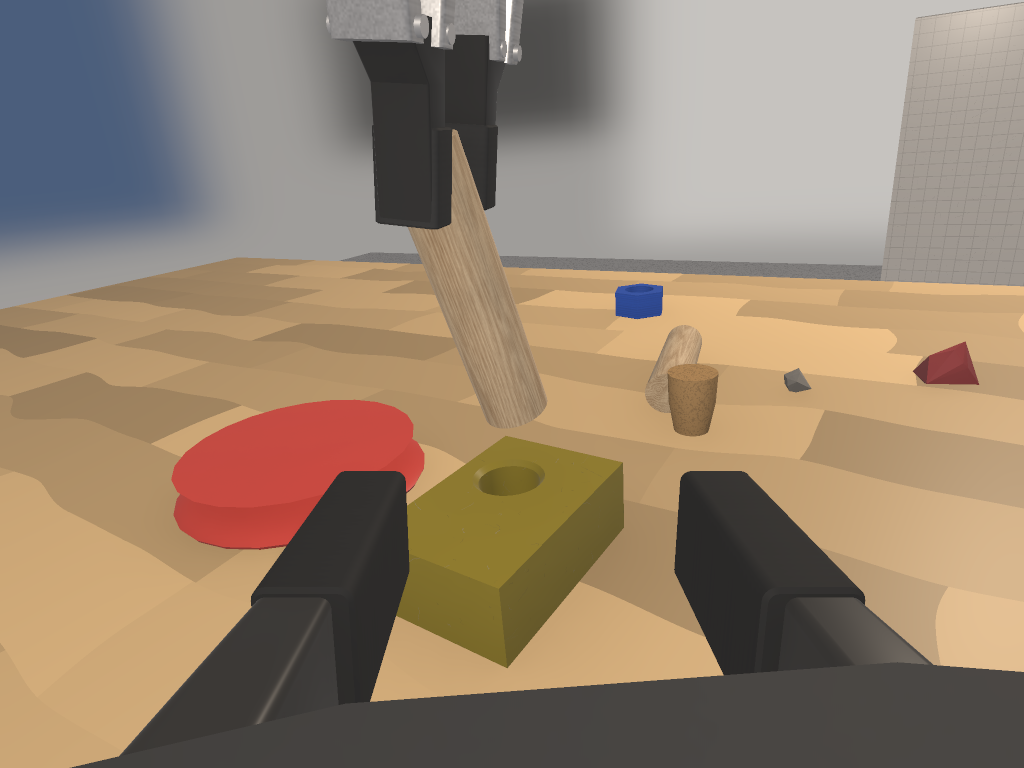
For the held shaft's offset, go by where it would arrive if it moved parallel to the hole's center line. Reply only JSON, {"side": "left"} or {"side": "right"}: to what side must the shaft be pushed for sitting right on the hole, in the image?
{"side": "left"}

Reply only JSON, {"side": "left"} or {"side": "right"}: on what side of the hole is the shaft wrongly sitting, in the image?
{"side": "right"}

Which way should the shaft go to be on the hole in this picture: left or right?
left

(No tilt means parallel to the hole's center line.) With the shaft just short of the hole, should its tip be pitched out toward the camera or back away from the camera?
Out toward the camera

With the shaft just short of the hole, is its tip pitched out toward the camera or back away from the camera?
Back away from the camera

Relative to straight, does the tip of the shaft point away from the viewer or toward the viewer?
away

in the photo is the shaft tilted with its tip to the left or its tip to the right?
right

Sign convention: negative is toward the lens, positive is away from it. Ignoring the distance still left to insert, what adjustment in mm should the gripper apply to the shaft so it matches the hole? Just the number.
2.2
